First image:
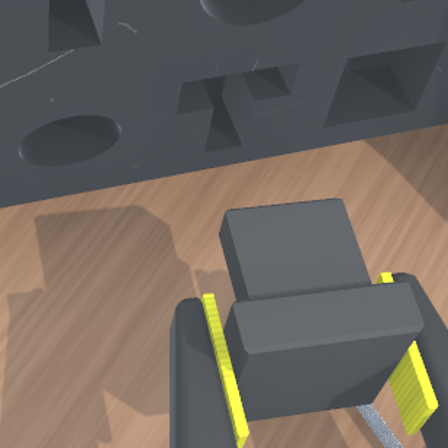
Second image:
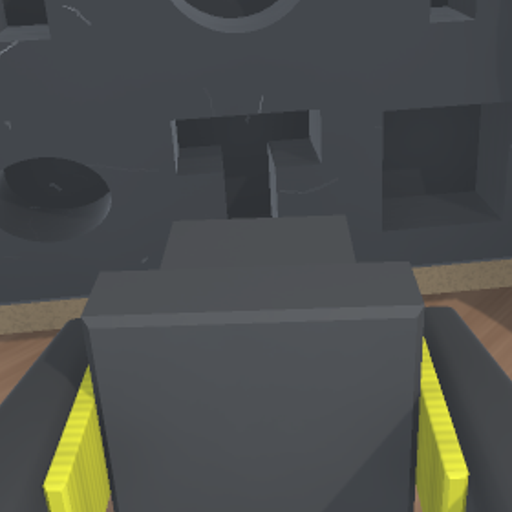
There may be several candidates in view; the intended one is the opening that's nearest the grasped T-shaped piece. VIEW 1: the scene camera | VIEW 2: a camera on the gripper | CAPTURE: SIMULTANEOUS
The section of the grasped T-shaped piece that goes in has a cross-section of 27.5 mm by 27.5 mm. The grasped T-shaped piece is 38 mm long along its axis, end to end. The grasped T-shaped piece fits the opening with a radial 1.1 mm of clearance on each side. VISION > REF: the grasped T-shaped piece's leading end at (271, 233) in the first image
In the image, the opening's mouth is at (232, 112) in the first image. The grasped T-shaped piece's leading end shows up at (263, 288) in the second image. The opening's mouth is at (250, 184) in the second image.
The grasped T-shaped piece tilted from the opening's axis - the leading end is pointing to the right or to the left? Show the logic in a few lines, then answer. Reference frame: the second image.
Leading end at (263, 288)
30 mm back along its center line: (260, 406)
If it were straight, that would be at (283, 403)
The difference has a component of 22.3 px to the left
At about 7.62 px/mm, that's 22.3 / 7.62 = 2.9 mm
Its back end leans asin(2.9 / 30) = 6° that way, so its leading end points to the right
Answer: right
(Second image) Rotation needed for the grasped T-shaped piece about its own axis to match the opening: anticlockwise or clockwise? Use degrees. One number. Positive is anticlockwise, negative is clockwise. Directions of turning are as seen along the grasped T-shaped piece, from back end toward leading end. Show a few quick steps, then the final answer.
Across its leading end, its midline runs from (188, 291) to (337, 286)
Matched to the opening, that would run from (188, 291) to (337, 285)
So it's rolled about 0°
Answer: 0
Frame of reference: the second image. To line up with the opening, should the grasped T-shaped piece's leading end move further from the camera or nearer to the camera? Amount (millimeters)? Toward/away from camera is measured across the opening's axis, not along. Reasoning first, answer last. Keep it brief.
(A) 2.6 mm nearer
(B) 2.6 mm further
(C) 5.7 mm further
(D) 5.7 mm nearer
The second image: leading end at (263, 288), opening at (250, 184)
The first image: leading end at (271, 233), opening at (232, 112)
Let g be the gap along the axis, d the offset away from the second image's camera, and s the offset to the right in the second image
s ≈ -1.1 mm
In the second image it looks 17.7 mm out along the axis: 0.38 g + 0.93 d + 0.01 s = 17.7
In the first image it looks 29.7 mm out along the axis: 0.82 g + 0.54 d + 0.17 s = 29.7
Solving: g = 32.7 mm, d = 5.7 mm
Answer: D
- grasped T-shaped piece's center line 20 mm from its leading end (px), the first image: (293, 307)
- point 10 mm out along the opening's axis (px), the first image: (245, 144)
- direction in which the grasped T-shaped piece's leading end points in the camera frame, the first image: [-0.19, -0.82, 0.54]
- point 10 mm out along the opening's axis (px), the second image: (254, 203)
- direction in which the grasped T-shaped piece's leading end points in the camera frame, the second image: [0.00, -0.40, 0.91]
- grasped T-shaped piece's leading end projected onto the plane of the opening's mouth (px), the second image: (249, 210)
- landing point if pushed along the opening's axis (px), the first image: (226, 128)
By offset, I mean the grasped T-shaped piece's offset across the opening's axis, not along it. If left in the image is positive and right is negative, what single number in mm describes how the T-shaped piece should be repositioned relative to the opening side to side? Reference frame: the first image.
-2.8 mm
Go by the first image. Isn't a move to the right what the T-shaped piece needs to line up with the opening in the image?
Yes
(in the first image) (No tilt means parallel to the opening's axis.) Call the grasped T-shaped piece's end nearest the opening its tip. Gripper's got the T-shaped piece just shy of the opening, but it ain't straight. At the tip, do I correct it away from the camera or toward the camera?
Toward
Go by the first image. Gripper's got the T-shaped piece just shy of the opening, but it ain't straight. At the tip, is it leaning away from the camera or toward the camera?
Away
